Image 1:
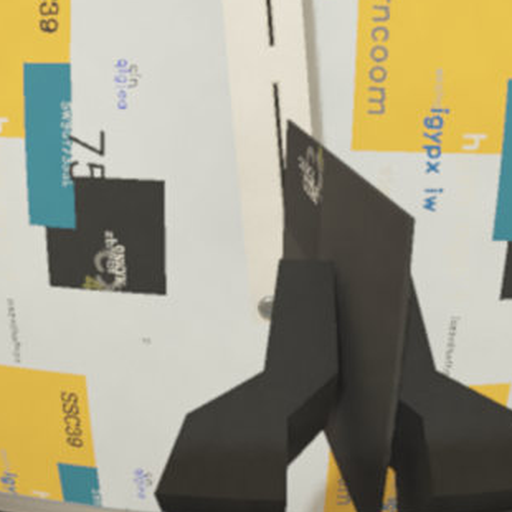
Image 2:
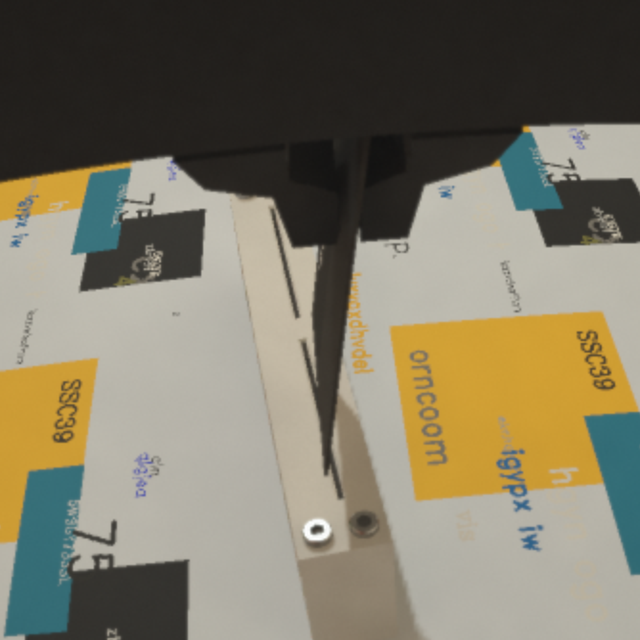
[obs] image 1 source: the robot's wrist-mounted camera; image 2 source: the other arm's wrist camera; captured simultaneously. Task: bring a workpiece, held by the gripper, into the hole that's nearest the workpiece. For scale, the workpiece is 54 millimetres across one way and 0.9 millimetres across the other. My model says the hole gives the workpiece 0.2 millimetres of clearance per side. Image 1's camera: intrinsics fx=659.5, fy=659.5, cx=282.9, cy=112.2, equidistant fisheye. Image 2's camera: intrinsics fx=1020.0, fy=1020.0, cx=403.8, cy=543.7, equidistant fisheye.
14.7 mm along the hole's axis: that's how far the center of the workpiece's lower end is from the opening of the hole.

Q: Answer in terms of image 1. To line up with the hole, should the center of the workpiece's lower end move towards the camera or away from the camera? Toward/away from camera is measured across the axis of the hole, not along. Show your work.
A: Image 1: tip at (284, 224), hole at (283, 183)
Image 2: tip at (319, 388), hole at (320, 412)
Let g be the gap along the axis, d the offset away from image 1's camera, and s the offset to the right in image 1
s ≈ 0.0 mm
In image 1 it looks 10.5 mm out along the axis: 0.26 g + 0.97 d = 10.5
In image 2 it looks 5.4 mm out along the axis: 0.7 g - 0.71 d + 0.03 s = 5.4
Solving: g = 14.7 mm, d = 6.9 mm
Answer: towards

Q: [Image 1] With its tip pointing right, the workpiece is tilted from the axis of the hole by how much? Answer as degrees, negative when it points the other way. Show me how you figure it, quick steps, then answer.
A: Tip at (284, 224)
50 mm back along its center line: (331, 304)
If it were straight, that would be at (287, 311)
The difference has a component of 43.6 px right
At about 5.51 px/mm, that's 43.6 / 5.51 = 7.9 mm
Its rear end leans asin(7.9 / 50) = 9° that way, so its tip points left
Answer: -9

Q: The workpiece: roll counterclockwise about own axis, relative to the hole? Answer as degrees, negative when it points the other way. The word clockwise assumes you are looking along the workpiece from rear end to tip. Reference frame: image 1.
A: -6
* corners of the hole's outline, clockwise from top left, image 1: (272, 87), (277, 87), (292, 271), (288, 272)
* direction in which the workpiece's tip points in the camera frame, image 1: [-0.17, -0.13, 0.98]
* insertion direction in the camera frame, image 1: [-0.01, -0.15, 0.99]
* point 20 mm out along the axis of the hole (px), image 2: (313, 351)
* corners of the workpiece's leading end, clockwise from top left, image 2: (311, 318), (315, 318), (327, 471), (323, 471)
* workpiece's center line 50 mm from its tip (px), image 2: (339, 199)
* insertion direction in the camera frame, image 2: [0.02, 0.60, 0.80]
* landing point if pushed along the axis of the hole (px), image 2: (324, 433)
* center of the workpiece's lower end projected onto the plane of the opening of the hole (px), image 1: (284, 207)
